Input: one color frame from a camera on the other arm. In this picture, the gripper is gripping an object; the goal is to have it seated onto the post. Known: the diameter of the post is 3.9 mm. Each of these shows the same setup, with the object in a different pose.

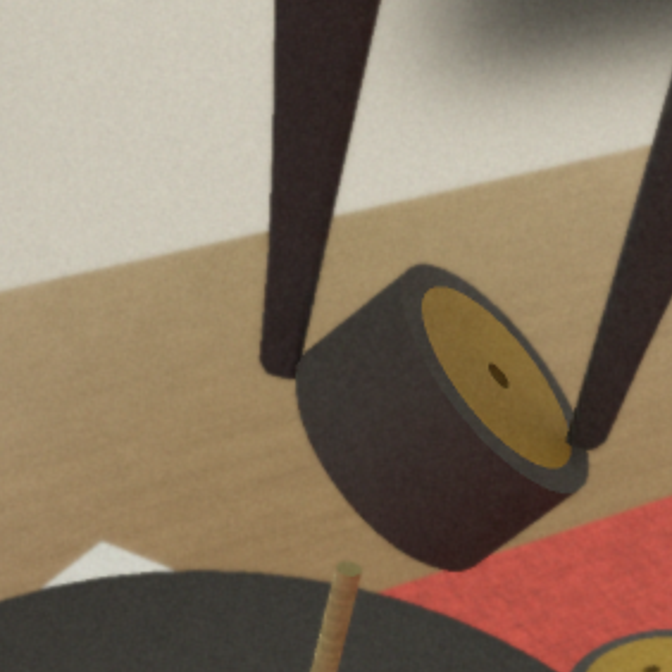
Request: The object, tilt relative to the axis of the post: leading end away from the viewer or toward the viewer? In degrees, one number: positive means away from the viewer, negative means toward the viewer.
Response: 3.4
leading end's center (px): (392, 457)
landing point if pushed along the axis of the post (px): (366, 561)

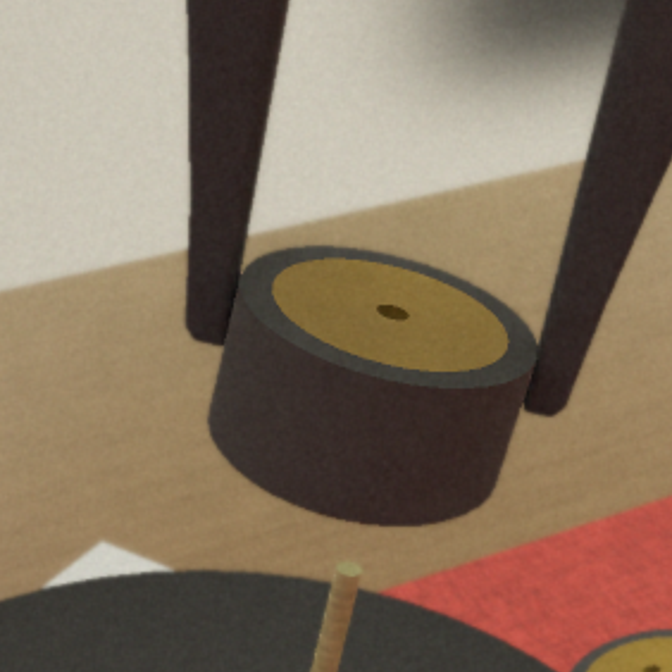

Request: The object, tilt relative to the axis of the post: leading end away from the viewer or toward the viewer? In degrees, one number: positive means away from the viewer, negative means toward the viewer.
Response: 0.6
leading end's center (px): (354, 447)
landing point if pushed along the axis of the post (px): (318, 599)

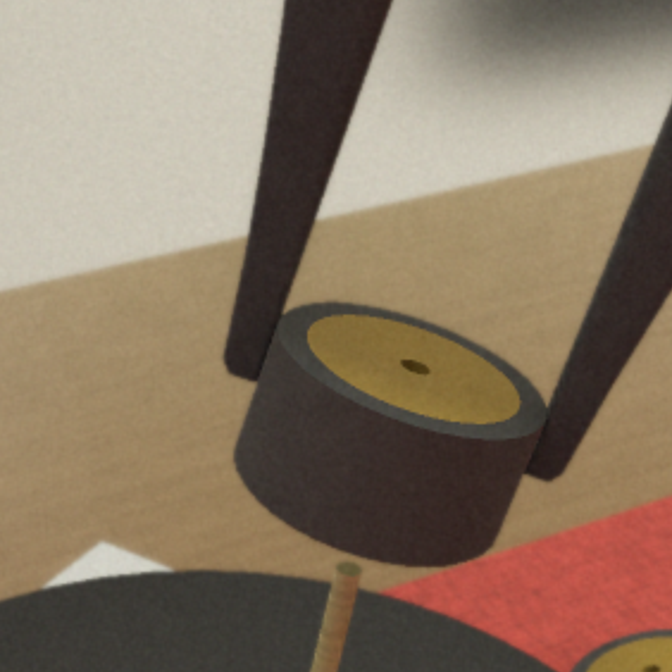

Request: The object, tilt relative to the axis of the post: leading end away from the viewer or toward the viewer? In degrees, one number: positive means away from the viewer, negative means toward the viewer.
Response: -3.5
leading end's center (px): (367, 492)
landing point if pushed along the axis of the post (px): (348, 568)

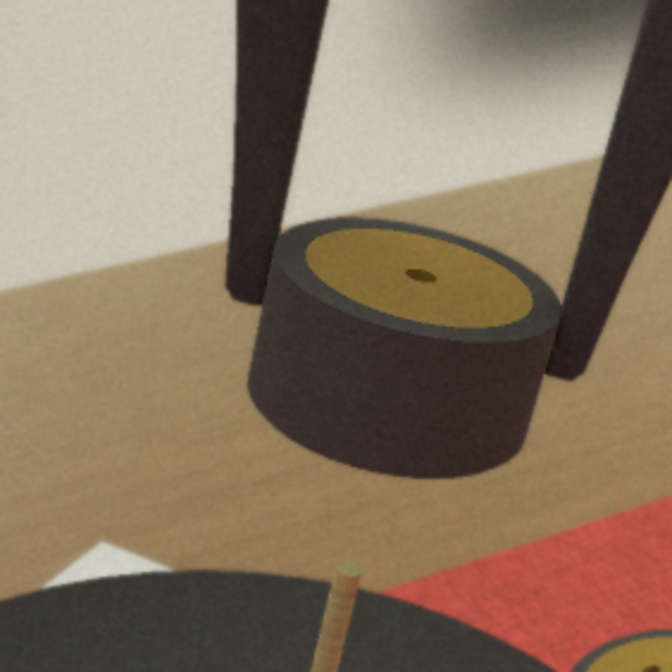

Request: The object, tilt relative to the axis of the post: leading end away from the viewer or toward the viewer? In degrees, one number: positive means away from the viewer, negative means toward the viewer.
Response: 0.0
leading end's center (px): (388, 408)
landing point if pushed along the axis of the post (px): (349, 568)

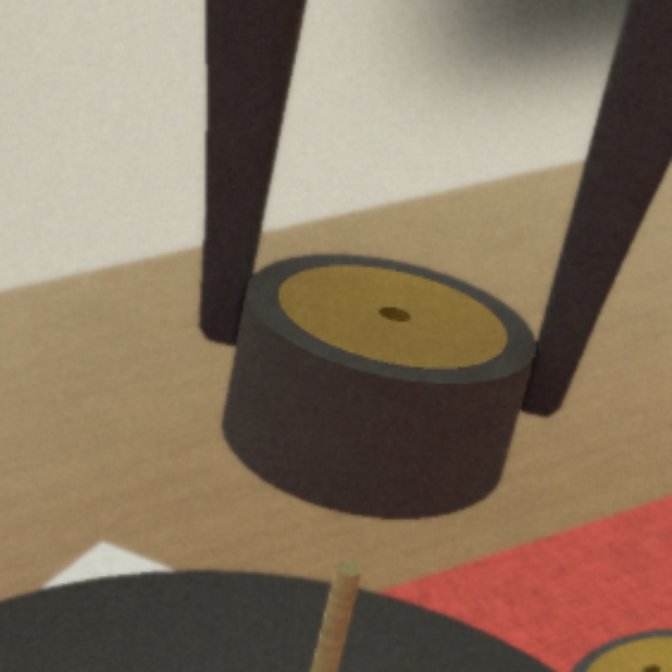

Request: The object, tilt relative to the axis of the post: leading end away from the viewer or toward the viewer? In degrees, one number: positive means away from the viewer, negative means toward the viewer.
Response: 0.1
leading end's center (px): (364, 446)
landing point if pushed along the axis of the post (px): (333, 573)
